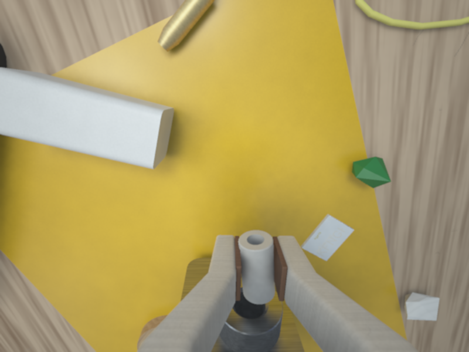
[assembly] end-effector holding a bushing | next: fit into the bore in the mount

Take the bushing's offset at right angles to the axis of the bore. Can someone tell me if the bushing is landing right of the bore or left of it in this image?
It's landing right of it.
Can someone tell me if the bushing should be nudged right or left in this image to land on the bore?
It should be nudged left.
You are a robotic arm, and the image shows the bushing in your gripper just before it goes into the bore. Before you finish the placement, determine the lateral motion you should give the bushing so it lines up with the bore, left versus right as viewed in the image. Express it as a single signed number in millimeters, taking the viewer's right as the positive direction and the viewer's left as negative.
-4.0 mm
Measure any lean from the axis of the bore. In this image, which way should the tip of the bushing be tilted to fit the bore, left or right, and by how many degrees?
Left, 6.6 degrees
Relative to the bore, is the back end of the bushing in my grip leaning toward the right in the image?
No
